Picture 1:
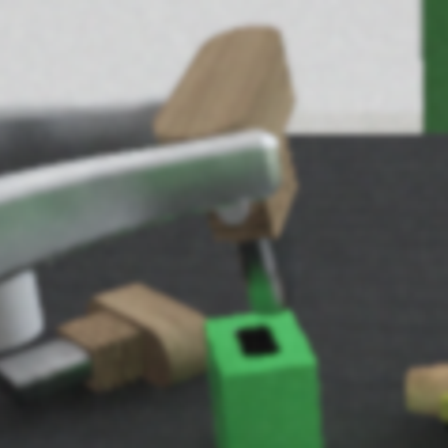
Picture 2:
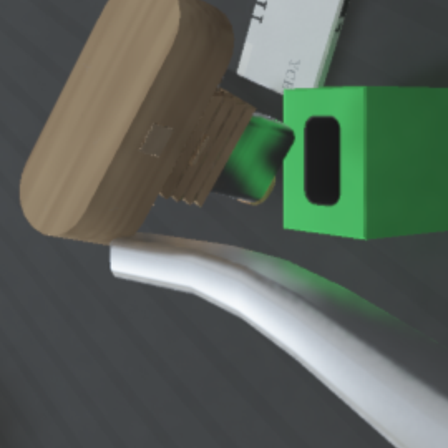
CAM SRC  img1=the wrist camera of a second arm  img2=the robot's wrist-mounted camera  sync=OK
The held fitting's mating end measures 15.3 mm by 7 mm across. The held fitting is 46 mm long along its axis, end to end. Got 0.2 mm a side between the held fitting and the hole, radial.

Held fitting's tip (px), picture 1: (277, 293)
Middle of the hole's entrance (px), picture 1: (256, 340)
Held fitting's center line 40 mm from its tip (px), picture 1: (229, 106)
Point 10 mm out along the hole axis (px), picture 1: (252, 293)
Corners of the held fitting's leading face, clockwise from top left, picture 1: (269, 271), (301, 270), (286, 316), (252, 317)
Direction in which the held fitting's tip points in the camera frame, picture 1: [0.17, 0.77, 0.62]
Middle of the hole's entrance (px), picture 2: (321, 160)
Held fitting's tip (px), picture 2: (264, 161)
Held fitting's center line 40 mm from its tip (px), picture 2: (119, 115)
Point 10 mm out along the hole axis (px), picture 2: (283, 161)
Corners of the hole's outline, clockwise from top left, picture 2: (305, 116), (339, 116), (339, 205), (305, 202)
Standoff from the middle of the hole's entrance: 9 mm
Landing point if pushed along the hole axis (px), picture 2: (300, 159)
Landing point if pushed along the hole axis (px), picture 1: (281, 336)
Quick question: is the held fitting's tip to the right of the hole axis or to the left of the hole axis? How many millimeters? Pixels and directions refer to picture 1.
Right, 5 mm
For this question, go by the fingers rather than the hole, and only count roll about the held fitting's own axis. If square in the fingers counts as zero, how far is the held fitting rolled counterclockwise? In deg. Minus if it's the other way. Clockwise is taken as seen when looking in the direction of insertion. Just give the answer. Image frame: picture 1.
-26
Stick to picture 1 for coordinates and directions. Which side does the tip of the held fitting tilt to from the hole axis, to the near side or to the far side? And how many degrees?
Far side, 13°
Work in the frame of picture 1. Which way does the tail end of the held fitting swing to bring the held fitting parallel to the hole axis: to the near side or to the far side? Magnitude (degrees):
Far side, 13°
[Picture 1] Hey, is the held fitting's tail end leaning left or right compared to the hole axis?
Left
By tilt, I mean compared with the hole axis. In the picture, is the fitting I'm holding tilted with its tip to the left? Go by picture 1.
No
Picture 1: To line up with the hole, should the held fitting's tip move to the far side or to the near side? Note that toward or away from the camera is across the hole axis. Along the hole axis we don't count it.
Near side
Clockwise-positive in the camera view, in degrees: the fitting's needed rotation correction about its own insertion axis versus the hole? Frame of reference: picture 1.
-25°
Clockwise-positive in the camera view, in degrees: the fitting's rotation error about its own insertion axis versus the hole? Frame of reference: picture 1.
25°
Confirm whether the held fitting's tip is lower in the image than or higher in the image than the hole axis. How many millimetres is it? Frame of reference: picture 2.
0 mm
